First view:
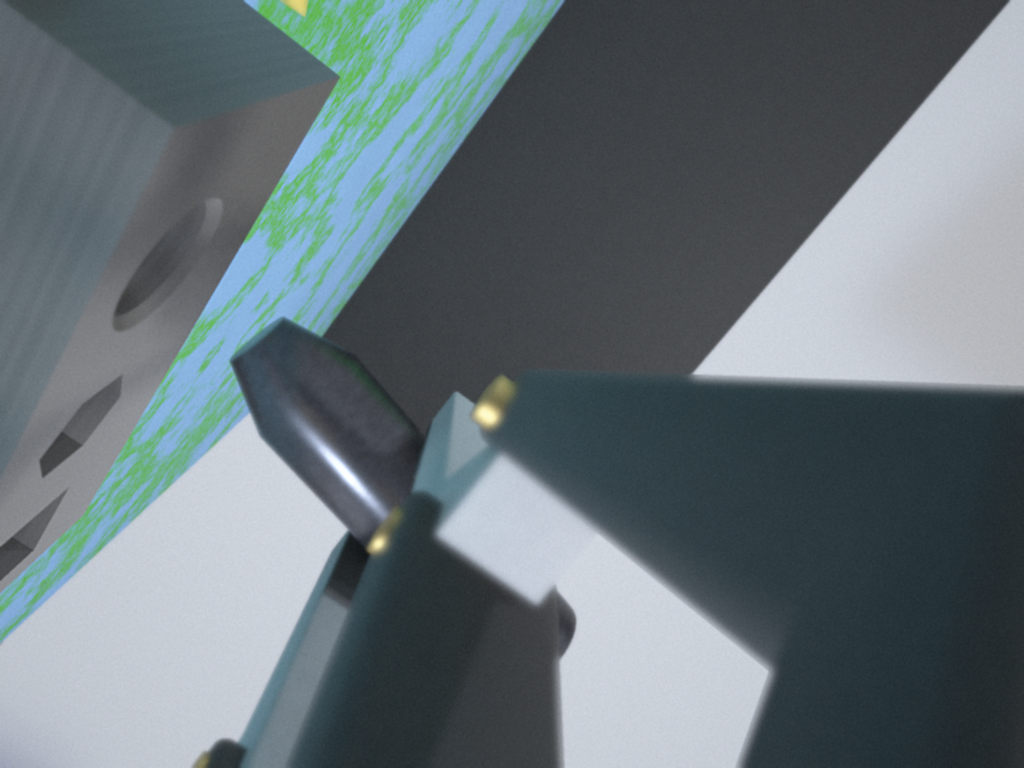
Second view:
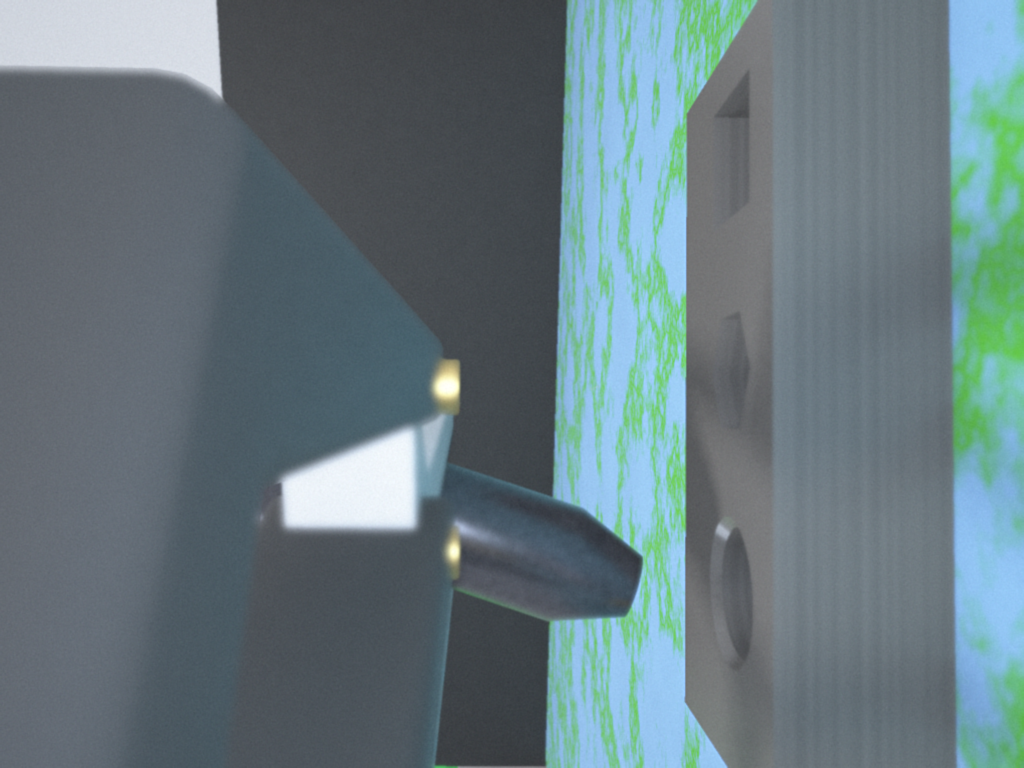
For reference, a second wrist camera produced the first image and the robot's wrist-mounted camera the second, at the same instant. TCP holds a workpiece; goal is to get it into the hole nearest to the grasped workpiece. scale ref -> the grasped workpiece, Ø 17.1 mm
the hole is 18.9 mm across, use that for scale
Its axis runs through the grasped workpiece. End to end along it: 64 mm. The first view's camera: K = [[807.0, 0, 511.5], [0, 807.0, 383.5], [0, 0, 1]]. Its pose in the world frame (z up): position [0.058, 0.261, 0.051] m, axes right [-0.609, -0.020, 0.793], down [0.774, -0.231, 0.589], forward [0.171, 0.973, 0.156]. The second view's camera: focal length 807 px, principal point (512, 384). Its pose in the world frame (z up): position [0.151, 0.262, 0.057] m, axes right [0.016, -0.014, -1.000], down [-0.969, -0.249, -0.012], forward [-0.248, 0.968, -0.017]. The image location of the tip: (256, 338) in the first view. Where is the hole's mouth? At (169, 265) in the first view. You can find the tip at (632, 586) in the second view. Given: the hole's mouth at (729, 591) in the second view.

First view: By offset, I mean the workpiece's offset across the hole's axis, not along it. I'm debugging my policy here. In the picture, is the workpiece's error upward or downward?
Downward
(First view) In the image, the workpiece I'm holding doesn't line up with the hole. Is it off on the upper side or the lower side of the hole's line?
lower
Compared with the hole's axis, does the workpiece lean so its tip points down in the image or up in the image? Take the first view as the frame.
up
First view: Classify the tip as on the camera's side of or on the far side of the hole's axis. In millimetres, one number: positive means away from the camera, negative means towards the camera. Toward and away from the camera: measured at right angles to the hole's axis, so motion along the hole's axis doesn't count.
-0.2
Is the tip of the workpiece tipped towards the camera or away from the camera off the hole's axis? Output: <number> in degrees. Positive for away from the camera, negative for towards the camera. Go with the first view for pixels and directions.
-12
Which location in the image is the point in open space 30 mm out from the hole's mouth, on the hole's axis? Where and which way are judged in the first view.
(356, 398)
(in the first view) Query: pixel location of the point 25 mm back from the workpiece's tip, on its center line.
(375, 470)
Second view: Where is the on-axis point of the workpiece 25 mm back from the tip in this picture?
(470, 531)
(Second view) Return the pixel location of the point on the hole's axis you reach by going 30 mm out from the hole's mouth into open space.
(526, 590)
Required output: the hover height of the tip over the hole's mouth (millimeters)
14.5 mm
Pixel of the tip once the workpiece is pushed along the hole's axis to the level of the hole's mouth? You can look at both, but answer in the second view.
(731, 586)
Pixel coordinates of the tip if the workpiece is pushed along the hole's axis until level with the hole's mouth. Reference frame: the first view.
(163, 272)
